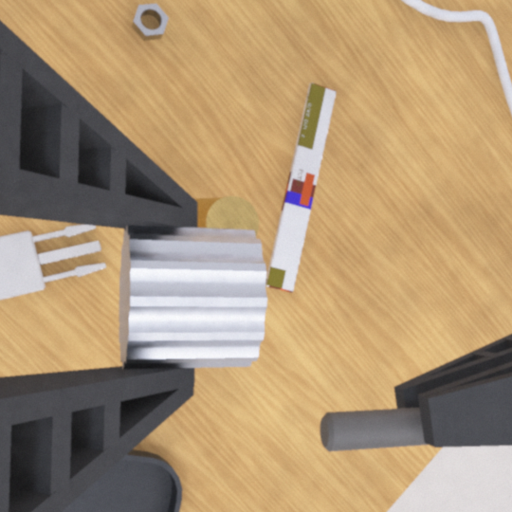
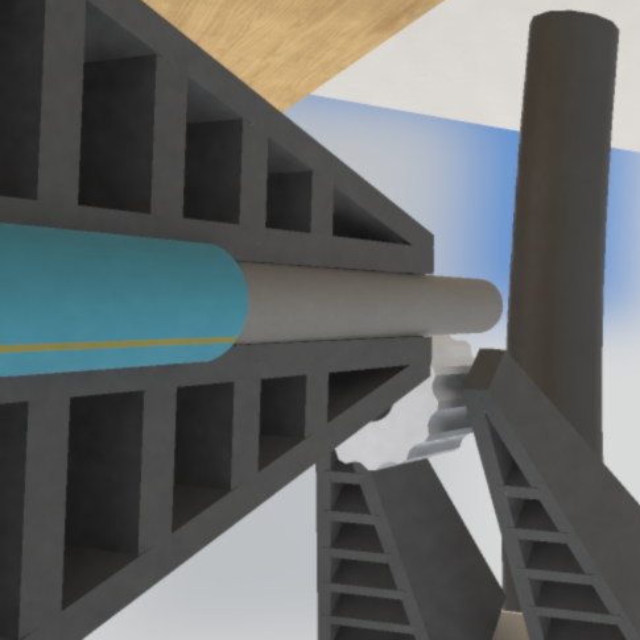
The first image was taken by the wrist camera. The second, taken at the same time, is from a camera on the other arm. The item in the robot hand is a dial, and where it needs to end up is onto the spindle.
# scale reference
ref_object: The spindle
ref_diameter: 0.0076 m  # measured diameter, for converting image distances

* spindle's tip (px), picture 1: [324, 432]
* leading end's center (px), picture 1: [249, 297]
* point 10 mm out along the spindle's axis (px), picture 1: [274, 435]
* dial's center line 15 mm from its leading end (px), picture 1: [160, 296]
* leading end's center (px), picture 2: [372, 397]
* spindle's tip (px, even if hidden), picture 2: [480, 305]
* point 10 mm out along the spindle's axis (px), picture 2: [507, 306]
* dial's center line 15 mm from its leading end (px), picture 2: [414, 393]
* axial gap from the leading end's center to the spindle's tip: 18 mm
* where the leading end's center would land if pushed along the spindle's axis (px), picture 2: [309, 407]
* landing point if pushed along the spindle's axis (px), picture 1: [350, 297]

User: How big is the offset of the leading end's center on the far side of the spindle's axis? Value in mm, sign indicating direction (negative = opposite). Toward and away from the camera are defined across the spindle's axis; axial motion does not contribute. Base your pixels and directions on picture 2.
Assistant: 28

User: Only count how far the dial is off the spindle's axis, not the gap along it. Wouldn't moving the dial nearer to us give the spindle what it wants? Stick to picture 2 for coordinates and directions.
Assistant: Yes

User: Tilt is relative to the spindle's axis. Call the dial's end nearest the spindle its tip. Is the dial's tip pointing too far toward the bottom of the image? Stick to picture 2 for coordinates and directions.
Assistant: No

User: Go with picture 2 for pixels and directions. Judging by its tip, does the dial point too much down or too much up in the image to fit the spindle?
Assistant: up

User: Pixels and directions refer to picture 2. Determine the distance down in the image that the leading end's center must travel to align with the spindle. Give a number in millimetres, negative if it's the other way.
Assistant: -12
